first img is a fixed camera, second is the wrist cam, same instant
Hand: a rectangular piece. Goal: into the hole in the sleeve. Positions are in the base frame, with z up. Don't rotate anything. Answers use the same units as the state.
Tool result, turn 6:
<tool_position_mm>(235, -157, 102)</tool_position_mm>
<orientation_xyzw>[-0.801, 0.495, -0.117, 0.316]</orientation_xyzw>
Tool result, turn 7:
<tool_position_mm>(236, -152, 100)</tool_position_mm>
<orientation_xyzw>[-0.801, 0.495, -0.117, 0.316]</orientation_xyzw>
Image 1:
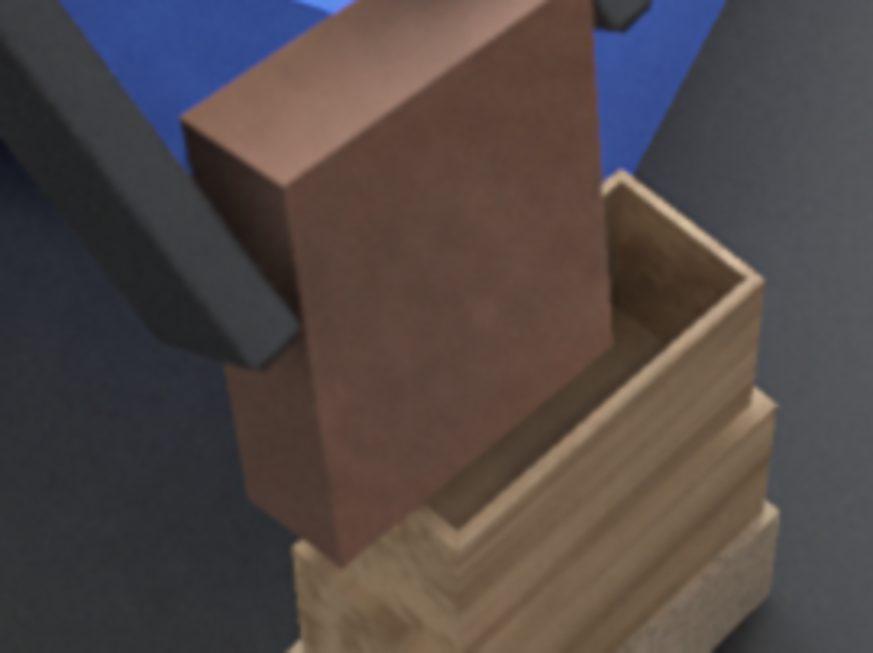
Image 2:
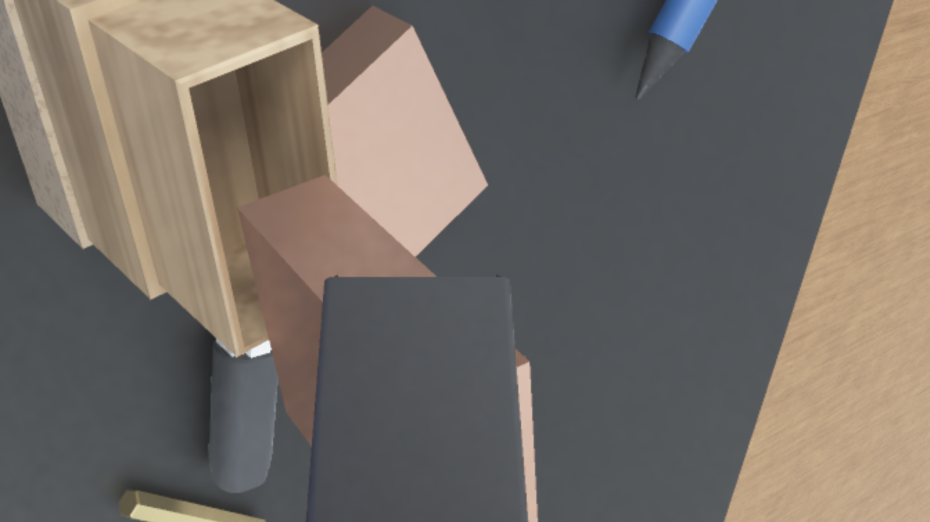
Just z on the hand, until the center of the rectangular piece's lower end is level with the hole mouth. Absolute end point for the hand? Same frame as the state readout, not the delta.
(236, -152, 96)

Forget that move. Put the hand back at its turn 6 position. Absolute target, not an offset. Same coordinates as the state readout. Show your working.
Now at (236, -152, 100)
Move by (-1, -5, 2)
x: 236 - 1 = 235
y: -152 - 5 = -157
z: 100 + 2 = 102
So: (235, -157, 102)
